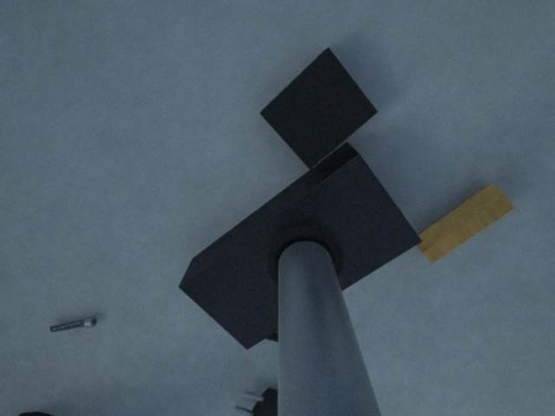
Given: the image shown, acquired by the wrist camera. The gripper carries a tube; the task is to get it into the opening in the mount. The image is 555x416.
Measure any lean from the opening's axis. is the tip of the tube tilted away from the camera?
yes

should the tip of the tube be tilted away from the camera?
no
